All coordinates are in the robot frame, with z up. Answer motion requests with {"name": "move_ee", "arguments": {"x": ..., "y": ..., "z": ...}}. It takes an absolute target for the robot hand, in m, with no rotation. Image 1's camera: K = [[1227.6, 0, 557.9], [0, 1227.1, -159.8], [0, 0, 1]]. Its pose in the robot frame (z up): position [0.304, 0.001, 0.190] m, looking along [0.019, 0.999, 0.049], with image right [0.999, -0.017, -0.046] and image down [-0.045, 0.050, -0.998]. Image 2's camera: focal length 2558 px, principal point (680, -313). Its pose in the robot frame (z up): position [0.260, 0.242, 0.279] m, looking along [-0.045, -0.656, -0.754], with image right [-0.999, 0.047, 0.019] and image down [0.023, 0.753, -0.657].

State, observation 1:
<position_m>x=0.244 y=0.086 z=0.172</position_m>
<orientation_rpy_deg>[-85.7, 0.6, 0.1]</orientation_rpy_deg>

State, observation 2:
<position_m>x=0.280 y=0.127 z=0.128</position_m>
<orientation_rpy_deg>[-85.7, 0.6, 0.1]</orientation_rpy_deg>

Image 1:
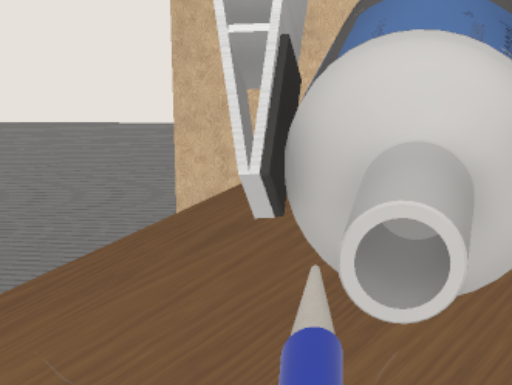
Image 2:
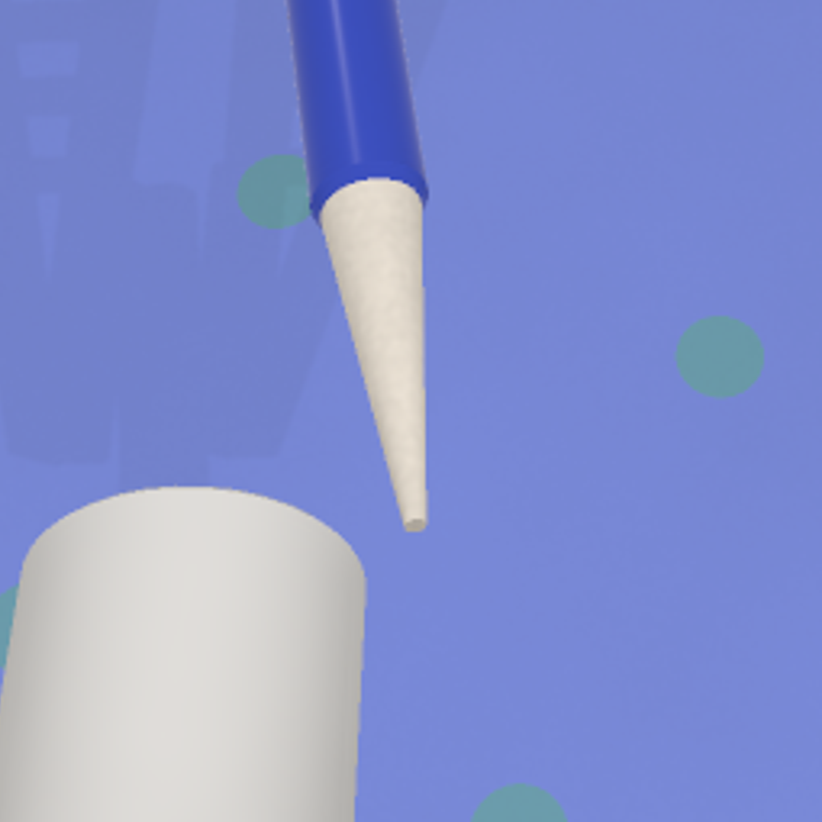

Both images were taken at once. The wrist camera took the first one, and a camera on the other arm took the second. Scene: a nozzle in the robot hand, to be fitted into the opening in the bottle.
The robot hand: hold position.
{"name": "move_ee", "arguments": {"x": 0.280, "y": 0.127, "z": 0.128}}
